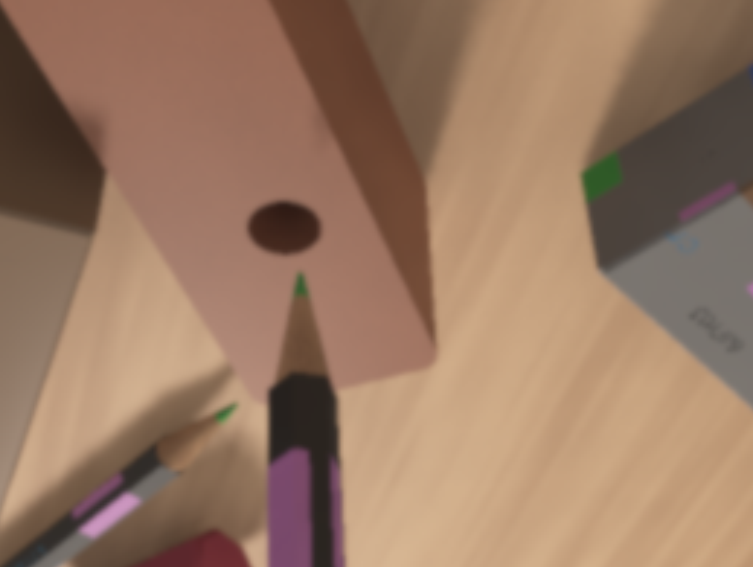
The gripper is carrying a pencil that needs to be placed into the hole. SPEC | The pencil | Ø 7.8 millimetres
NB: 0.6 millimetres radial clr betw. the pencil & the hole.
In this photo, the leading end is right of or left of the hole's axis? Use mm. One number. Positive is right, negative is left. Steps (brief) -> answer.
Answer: Leading end at x=300, y=274, hole at x=284, y=228
Gap along the axis ≈ 7.3 mm
Pushed straight in, it lands at x=301, y=231
Its miss has a component of 17.2 px right
Scale that way ≈ 8.29 px/mm
Offset = 17.2 / 8.29 = 2.1 mm
=> 2.1
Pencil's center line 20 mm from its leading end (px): x=303, y=406
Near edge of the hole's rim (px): x=285, y=200
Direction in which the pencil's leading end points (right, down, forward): [-0.06, -0.70, 0.71]
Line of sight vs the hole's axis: 43 deg
